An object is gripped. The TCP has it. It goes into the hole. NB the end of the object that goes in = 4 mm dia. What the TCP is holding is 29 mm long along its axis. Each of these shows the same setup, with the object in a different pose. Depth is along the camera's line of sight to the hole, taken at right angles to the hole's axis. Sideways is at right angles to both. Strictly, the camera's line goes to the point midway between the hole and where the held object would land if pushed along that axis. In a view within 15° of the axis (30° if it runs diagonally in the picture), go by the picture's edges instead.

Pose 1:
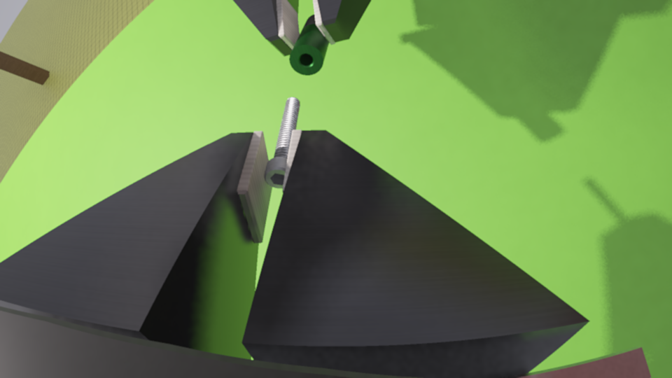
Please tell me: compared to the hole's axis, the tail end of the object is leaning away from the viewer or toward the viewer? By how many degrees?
Toward, 1.8°

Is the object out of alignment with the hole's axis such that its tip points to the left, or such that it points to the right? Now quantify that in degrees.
Left, 4.0°

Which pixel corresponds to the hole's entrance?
x=306, y=60

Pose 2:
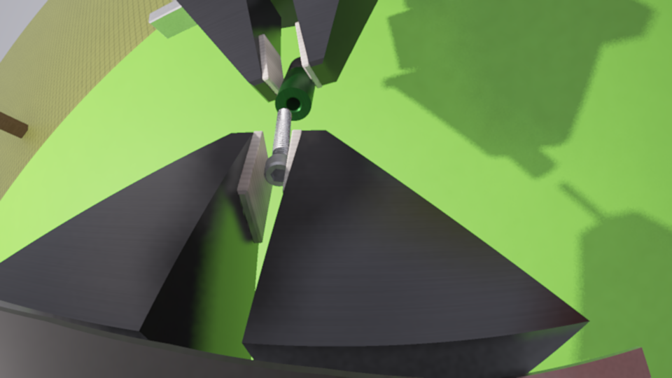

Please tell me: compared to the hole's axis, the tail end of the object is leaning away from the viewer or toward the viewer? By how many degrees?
Toward, 2.5°

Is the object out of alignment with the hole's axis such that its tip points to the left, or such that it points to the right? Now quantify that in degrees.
Left, 5.2°

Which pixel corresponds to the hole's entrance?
x=293, y=104

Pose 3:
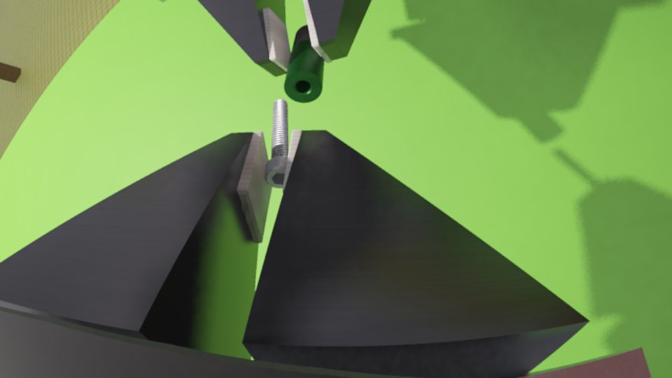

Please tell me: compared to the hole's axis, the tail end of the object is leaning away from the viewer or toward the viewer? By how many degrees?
Toward, 6.8°

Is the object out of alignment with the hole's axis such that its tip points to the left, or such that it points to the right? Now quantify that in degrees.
Left, 5.8°

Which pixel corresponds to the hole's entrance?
x=303, y=87

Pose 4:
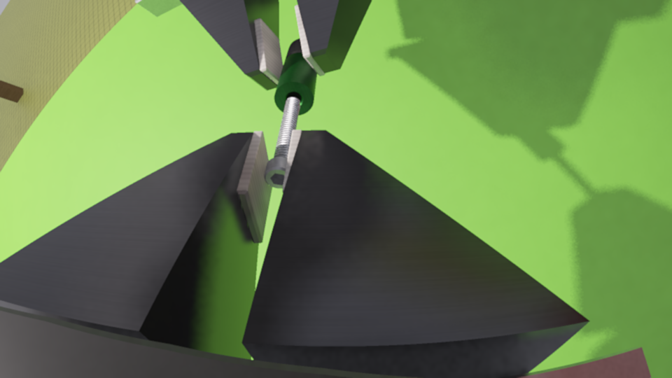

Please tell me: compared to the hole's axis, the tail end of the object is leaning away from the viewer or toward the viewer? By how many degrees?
0.0°

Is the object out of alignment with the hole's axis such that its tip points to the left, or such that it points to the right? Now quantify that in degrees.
0.0°

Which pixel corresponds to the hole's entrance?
x=294, y=99

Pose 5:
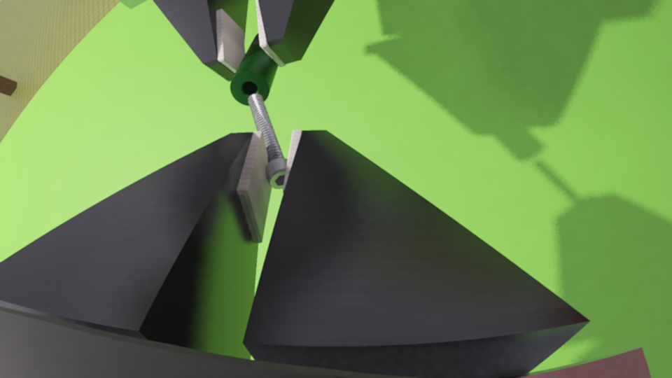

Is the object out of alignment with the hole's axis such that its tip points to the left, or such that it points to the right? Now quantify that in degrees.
Left, 21.8°

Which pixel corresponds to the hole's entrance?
x=249, y=89

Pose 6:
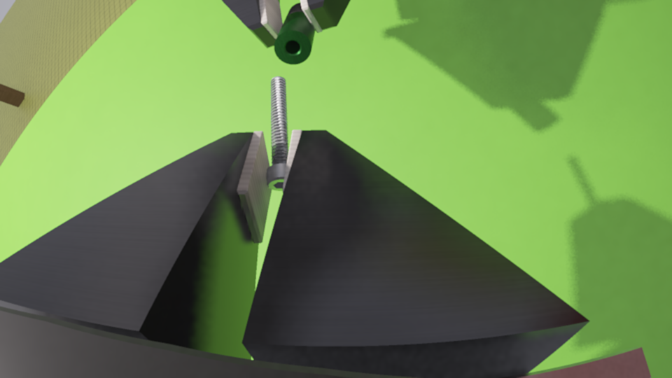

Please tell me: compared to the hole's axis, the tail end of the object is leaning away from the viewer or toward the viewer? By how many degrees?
Away, 17.6°

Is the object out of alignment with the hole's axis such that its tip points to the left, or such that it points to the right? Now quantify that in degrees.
Left, 13.3°

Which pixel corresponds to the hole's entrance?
x=292, y=47

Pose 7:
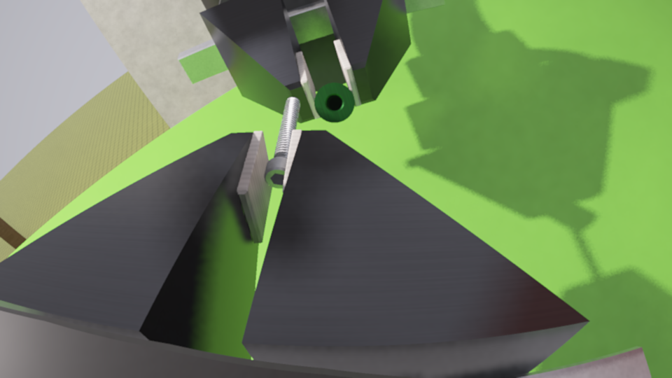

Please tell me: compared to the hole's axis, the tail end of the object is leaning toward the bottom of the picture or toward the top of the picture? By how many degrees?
Down, 32.9°

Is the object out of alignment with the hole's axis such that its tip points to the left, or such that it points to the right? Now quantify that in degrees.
0.0°

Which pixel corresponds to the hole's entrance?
x=334, y=102

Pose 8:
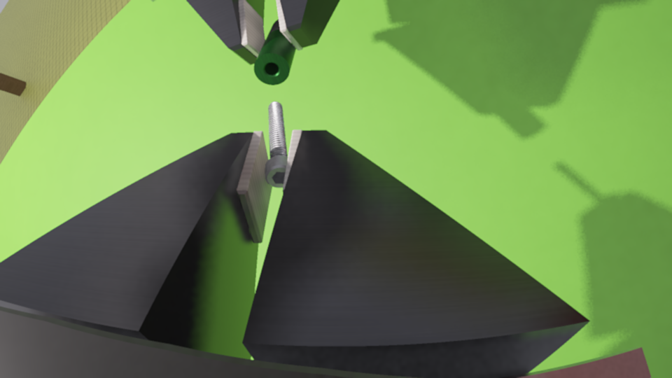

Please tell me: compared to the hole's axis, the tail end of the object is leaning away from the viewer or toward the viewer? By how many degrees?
Toward, 7.3°

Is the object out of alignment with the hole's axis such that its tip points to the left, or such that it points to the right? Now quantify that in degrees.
Left, 8.8°

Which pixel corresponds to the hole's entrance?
x=271, y=69
